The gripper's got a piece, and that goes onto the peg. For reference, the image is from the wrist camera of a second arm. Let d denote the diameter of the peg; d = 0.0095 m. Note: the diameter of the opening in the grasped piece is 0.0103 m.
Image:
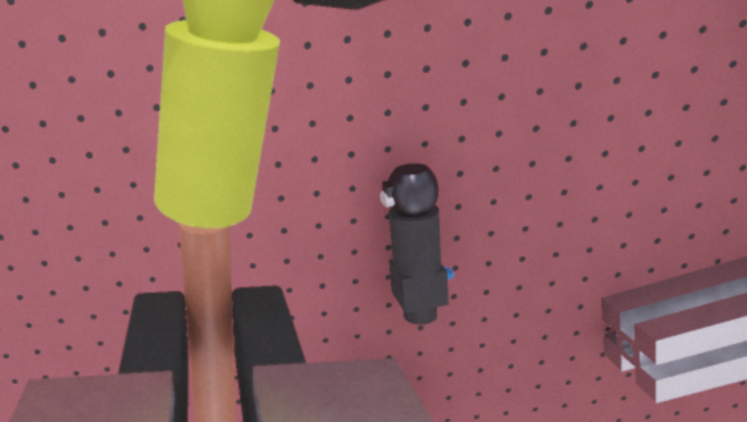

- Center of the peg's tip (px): (204, 221)
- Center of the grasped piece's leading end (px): (202, 203)
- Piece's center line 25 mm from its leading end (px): (223, 25)
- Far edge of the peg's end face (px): (203, 209)
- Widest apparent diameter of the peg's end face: 51 px
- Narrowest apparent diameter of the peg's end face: 24 px
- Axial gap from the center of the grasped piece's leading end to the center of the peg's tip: 13.9 mm
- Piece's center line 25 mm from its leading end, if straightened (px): (192, 22)
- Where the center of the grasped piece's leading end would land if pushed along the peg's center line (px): (207, 282)
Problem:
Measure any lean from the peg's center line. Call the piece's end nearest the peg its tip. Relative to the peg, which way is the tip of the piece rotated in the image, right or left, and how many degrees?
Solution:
Left, 8.7 degrees
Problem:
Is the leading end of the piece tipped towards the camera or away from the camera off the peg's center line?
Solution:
Away
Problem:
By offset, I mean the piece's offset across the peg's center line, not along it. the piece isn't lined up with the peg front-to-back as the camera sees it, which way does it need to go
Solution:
back, away from the camera
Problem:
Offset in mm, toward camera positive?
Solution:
19.9 mm
